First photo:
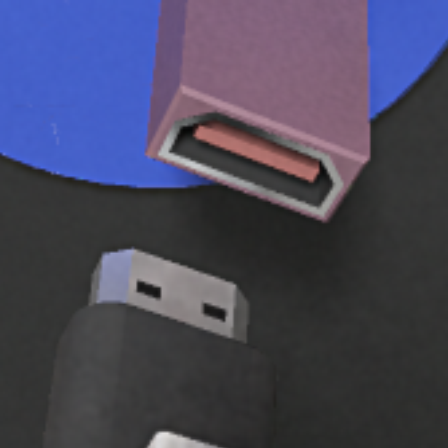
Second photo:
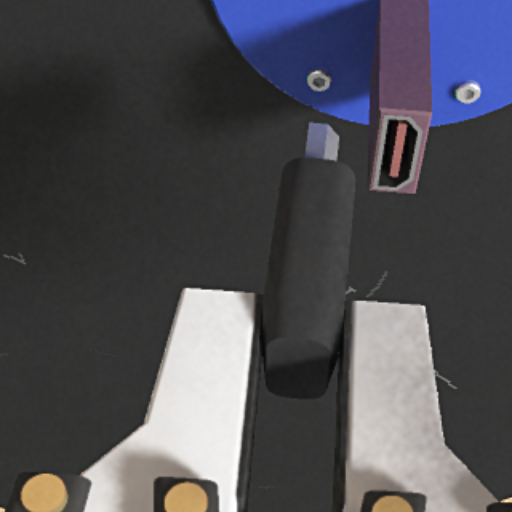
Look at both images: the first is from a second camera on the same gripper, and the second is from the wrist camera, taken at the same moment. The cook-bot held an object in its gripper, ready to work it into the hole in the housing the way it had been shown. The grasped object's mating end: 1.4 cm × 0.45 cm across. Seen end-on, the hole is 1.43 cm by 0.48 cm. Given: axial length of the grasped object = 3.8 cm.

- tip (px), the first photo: (175, 280)
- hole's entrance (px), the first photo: (256, 160)

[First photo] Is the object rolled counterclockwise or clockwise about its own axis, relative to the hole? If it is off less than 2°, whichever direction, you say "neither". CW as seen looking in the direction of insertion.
neither

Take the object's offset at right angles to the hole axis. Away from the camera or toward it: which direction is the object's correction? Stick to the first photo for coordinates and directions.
Toward the camera.

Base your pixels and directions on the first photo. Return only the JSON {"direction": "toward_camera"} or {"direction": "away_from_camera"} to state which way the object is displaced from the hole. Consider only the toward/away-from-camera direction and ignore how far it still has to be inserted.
{"direction": "away_from_camera"}
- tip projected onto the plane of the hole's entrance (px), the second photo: (323, 137)
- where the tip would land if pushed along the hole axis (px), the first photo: (178, 245)
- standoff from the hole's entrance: 4.4 mm
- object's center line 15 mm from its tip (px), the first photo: (162, 413)
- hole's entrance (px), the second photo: (398, 154)
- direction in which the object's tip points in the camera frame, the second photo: [0.07, -0.84, 0.54]
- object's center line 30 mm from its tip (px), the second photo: (303, 319)
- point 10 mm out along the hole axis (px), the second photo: (398, 202)

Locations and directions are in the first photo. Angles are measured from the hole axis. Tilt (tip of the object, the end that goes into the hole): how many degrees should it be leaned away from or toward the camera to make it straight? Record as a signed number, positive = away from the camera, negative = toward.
2.1°

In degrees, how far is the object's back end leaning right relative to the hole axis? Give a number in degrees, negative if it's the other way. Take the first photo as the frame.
-0.8
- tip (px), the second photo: (322, 158)
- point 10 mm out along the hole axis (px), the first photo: (253, 243)

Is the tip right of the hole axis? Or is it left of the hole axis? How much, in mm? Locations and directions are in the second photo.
left, 11.7 mm

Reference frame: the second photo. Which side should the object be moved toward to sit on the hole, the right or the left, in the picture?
right

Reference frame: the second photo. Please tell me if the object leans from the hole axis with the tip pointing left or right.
right

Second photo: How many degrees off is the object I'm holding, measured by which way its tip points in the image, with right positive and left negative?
2.2°
